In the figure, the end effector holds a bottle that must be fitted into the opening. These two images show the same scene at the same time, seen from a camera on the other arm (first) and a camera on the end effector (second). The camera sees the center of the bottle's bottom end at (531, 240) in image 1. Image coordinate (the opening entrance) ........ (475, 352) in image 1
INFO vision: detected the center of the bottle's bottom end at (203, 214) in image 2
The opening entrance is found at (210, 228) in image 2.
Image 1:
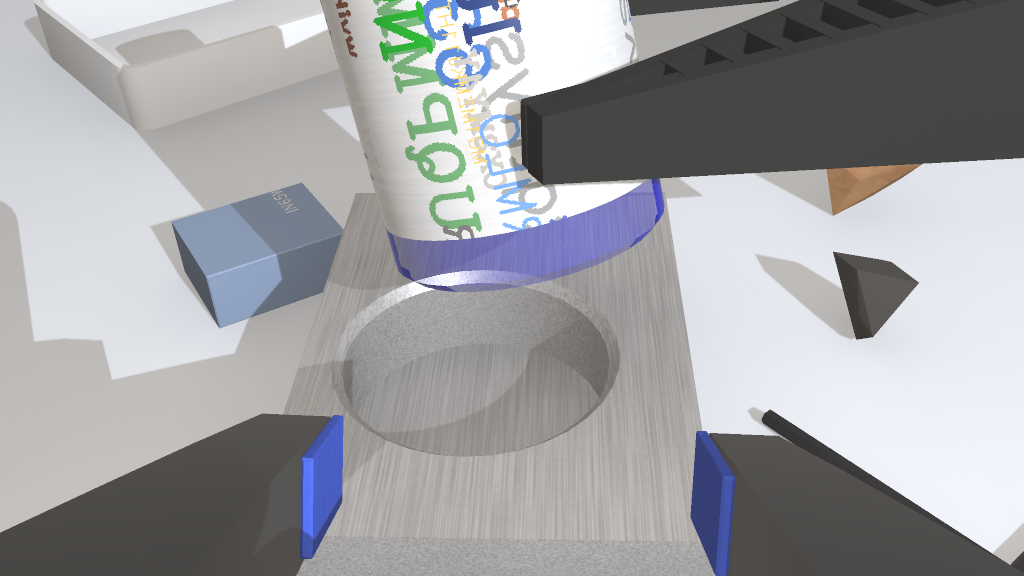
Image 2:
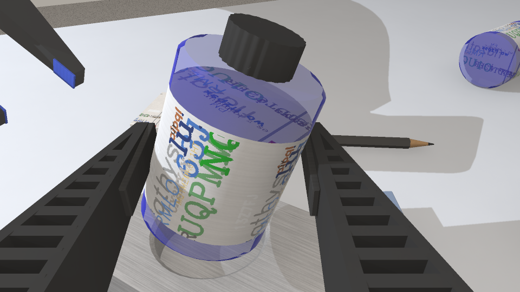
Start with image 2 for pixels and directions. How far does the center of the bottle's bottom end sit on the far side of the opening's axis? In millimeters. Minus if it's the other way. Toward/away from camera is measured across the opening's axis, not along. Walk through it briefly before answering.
Image 2: bottom at (203, 214), opening at (210, 228)
Image 1: bottom at (531, 240), opening at (475, 352)
Let g be the gap along the axis, d the offset away from image 2's camera, and s the offset to the right in image 2
s ≈ -2.3 mm
In image 2 it looks 6.1 mm out along the axis: 0.7 g + 0.72 d + 0.01 s = 6.1
In image 1 it looks 20.4 mm out along the axis: 0.77 g - 0.36 d + 0.52 s = 20.4
Solving: g = 22.0 mm, d = -12.9 mm
=> -12.9
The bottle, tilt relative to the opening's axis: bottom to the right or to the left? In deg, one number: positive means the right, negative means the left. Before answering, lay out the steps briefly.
Bottom at (203, 214)
50 mm back along its center line: (239, 112)
If it were straight, that would be at (191, 109)
The difference has a component of 47.1 px to the right
At about 2.89 px/mm, that's 47.1 / 2.89 = 16.3 mm
Its tail end leans asin(16.3 / 50) = 19° that way, so its bottom points to the left
=> -19
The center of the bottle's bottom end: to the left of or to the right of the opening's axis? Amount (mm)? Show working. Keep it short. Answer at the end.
Bottom at (203, 214), opening at (210, 228)
Gap along the axis ≈ 21.9 mm
Pushed straight in, it lands at (207, 250)
Its miss has a component of 5.0 px to the left
Scale that way ≈ 2.2 px/mm
Offset = 5.0 / 2.2 = 2.3 mm
=> Left, 2.3 mm
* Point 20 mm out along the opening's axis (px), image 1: (470, 269)
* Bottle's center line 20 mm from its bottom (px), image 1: (507, 138)
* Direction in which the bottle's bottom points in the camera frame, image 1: [0.22, 0.91, 0.35]
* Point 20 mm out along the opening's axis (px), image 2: (207, 197)
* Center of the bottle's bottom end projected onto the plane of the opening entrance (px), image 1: (532, 331)
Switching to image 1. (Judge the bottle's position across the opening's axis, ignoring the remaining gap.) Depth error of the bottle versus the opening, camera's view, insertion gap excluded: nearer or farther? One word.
farther
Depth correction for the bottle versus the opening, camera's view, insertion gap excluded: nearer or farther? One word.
nearer
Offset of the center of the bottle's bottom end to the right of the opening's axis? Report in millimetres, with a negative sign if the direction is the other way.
11.6
